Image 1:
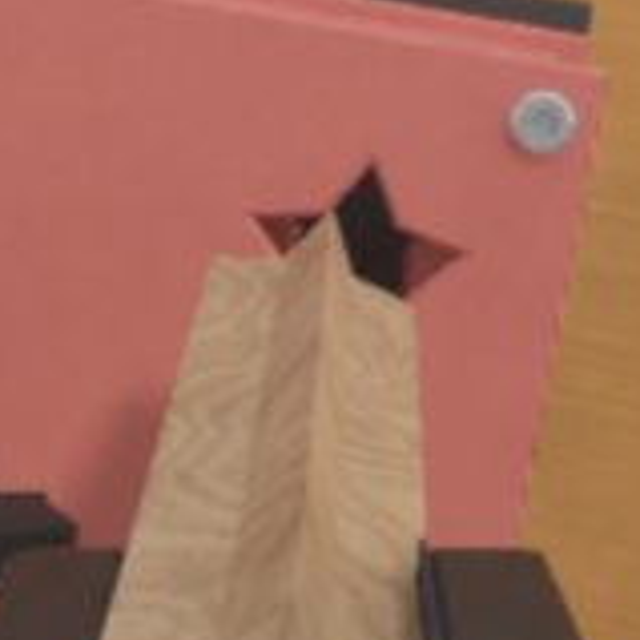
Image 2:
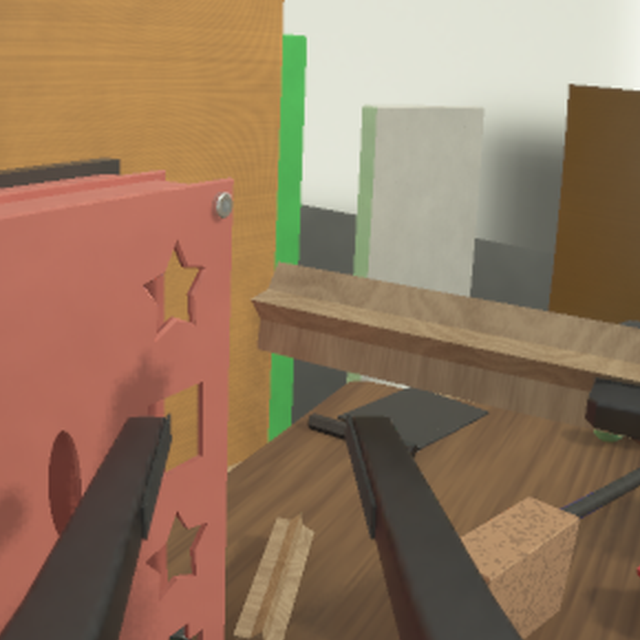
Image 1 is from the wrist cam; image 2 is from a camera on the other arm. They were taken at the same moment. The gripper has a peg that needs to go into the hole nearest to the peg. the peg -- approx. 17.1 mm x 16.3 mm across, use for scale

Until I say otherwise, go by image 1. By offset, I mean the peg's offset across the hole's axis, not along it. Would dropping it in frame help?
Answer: Yes
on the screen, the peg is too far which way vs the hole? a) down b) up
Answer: b
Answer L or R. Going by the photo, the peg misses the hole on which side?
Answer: L
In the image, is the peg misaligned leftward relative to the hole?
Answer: Yes
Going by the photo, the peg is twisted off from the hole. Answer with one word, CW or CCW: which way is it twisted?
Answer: CW
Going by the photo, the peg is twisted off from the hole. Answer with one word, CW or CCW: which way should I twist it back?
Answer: CCW
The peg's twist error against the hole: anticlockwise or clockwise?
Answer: The twist error is clockwise.
